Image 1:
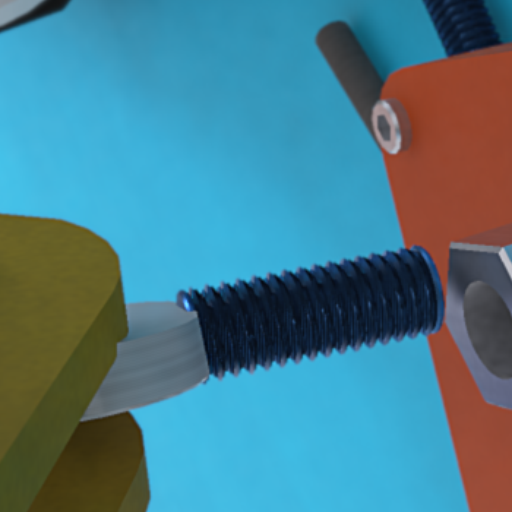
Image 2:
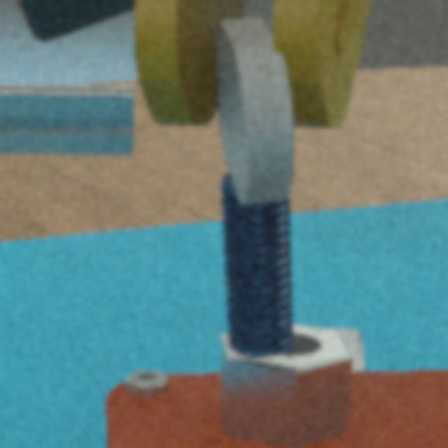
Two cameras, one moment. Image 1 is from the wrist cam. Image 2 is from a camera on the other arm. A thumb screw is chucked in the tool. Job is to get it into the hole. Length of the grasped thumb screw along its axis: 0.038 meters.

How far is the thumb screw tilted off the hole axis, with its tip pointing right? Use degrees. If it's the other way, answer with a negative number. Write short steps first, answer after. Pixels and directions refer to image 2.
Tip at (260, 343)
30 mm back along its center line: (251, 99)
If it were straight, that would be at (271, 89)
The difference has a component of 18.4 px left
At about 9.12 px/mm, that's 18.4 / 9.12 = 2.0 mm
Its back end leans asin(2.0 / 30) = 4° that way, so its tip points right
=> 4
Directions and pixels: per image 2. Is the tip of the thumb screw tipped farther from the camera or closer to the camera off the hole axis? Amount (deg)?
Farther, 9°
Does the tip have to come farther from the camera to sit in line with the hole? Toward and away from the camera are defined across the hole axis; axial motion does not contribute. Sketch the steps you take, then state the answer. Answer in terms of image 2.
Image 2: tip at (260, 343), hole at (286, 343)
Image 1: tip at (428, 289), hole at (491, 330)
Let g be the gap along the axis, d the offset away from image 2's camera, and s the offset to the right in image 2
s ≈ -3.0 mm
In image 2 it looks -0.1 mm out along the axis: 0.94 g + 0.34 d = -0.1
In image 1 it looks 3.8 mm out along the axis: 0.89 g - 0.42 d + 0.19 s = 3.8
Solving: g = 2.1 mm, d = -6.0 mm
=> Yes
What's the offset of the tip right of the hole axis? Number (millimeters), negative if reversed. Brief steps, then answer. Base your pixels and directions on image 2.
Tip at (260, 343), hole at (286, 343)
Gap along the axis ≈ 2.1 mm
Pushed straight in, it lands at (260, 360)
Its miss has a component of 25.2 px left
Scale that way ≈ 8.39 px/mm
Offset = 25.2 / 8.39 = 3.0 mm
=> -3.0
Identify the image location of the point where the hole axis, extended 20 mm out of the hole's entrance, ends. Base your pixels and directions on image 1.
(274, 410)
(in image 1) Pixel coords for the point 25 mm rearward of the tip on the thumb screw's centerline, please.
(132, 349)
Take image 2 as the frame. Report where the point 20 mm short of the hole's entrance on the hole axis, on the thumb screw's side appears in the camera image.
(293, 183)
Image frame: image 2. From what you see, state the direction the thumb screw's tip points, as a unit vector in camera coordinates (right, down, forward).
[0.03, 0.90, 0.42]
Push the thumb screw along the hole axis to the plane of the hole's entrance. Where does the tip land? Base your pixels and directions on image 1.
(449, 282)
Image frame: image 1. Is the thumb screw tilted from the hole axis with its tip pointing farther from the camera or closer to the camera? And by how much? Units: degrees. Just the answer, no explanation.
Closer, 6°
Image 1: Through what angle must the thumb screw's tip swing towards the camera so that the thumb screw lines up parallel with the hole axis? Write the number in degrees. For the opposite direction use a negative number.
-6
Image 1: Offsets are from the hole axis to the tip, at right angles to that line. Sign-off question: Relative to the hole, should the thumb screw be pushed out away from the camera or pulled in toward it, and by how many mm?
In toward the camera, 4.4 mm
